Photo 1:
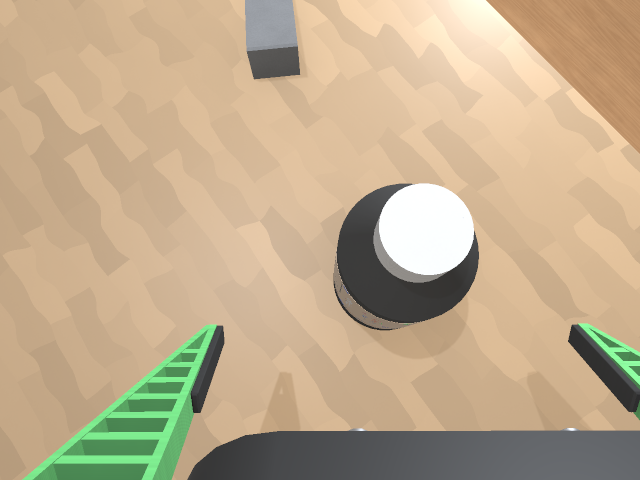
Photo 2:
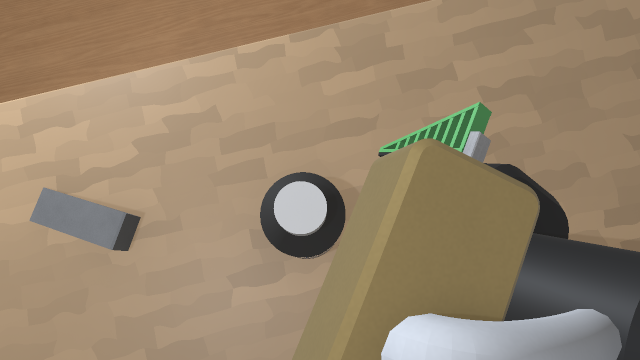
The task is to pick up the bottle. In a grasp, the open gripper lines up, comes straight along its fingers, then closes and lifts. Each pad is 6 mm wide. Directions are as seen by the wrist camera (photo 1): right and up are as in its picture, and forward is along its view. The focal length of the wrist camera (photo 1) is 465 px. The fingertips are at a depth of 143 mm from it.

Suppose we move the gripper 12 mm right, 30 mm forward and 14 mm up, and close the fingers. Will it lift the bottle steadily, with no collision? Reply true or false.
true

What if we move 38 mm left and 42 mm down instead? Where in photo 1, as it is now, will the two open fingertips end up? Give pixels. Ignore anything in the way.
(101, 468) and (445, 468)

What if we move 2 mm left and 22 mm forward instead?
(231, 320) and (530, 319)
